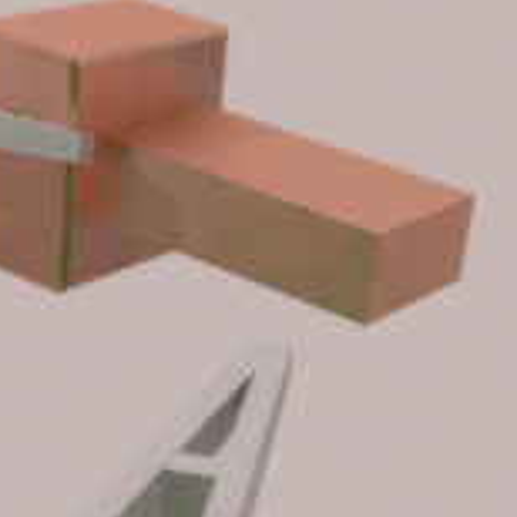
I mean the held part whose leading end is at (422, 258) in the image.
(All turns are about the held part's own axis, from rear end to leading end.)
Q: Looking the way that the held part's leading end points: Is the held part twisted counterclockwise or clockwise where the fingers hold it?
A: Clockwise
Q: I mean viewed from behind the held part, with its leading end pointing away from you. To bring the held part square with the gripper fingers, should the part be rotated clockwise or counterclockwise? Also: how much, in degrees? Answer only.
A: Counterclockwise, 19 degrees
